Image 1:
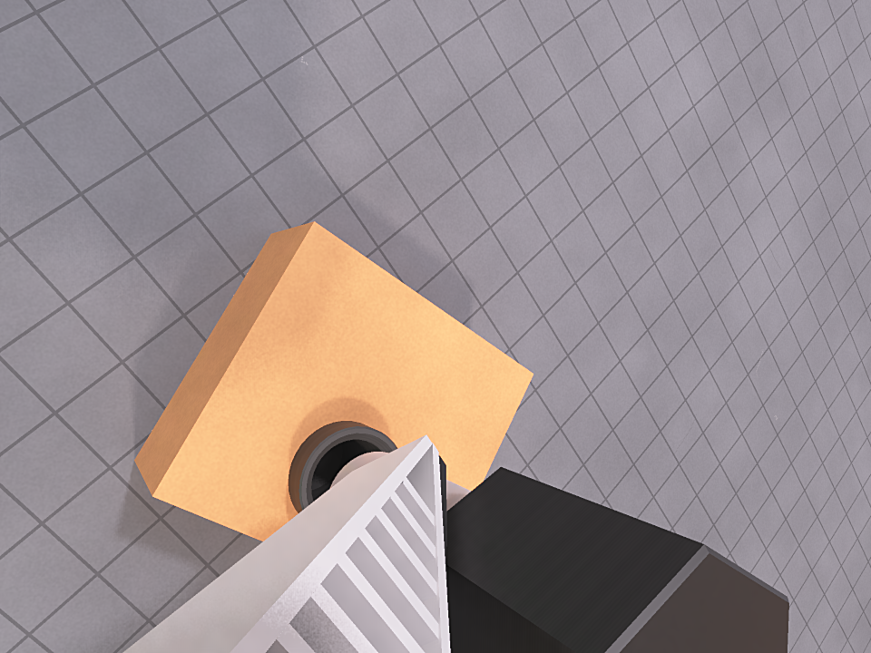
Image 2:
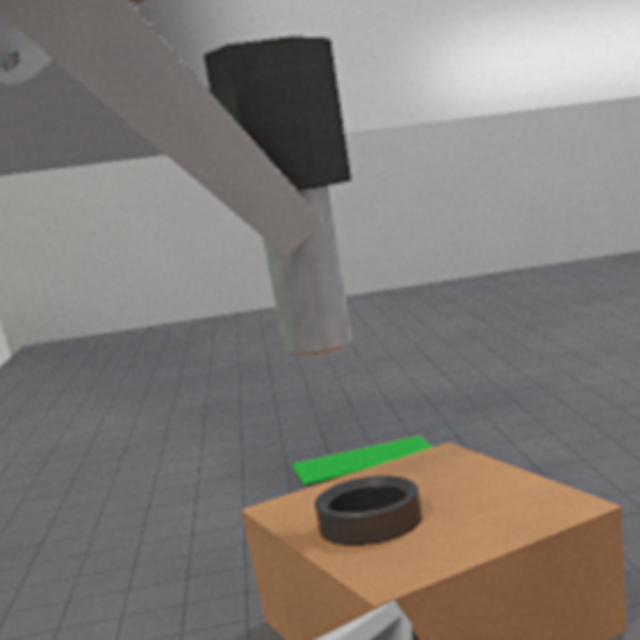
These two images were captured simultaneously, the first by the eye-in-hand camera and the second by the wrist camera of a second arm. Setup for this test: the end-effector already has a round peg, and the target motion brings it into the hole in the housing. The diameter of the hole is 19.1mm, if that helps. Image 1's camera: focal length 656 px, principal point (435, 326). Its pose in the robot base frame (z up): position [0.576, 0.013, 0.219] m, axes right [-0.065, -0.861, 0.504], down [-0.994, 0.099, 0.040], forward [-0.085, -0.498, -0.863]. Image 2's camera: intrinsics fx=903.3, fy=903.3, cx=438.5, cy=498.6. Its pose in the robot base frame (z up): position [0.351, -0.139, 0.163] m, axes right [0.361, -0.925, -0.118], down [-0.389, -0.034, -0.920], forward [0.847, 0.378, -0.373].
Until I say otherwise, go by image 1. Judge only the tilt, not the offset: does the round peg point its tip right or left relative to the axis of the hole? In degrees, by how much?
0 degrees

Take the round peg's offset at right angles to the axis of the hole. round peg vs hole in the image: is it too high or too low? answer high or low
high

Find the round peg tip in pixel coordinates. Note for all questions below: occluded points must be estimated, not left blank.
(370, 498)

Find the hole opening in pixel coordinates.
(355, 483)

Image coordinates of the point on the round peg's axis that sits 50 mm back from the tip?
(573, 629)

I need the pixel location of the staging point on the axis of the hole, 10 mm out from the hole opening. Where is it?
(374, 495)

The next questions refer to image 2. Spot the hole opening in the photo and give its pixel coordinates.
(366, 493)

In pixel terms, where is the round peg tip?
(318, 348)

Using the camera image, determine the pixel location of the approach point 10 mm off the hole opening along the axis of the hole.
(360, 454)

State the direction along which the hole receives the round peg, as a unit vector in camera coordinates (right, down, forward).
[0.12, 0.92, 0.37]

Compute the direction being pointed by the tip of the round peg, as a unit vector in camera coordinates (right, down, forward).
[0.12, 0.92, 0.37]

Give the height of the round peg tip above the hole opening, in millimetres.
34 mm

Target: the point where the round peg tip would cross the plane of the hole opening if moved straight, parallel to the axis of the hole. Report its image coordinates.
(341, 479)

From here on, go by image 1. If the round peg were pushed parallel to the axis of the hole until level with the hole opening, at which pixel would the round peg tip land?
(303, 456)

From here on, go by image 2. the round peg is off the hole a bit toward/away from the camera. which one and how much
away, 13 mm
